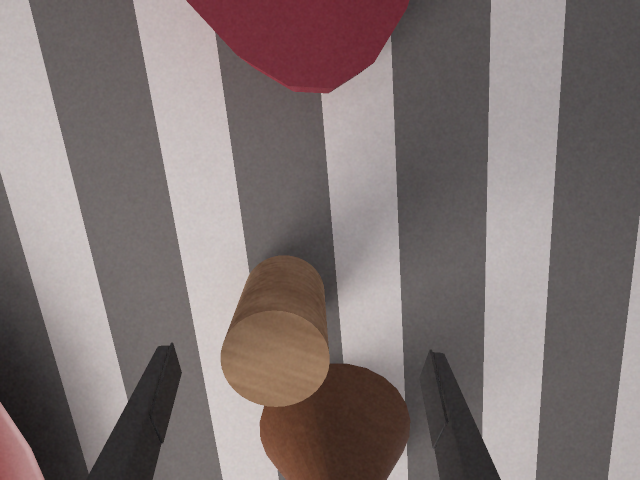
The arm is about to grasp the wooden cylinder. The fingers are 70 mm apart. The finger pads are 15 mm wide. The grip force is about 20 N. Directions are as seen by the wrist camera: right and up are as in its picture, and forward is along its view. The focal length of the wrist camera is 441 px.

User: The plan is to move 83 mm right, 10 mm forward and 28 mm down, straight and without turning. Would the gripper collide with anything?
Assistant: Yes

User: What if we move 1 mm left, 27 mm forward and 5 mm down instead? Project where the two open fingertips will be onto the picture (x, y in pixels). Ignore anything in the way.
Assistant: (201, 349) and (403, 354)

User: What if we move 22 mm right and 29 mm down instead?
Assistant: (256, 459) and (501, 463)

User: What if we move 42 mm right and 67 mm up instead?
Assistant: (326, 120) and (570, 130)
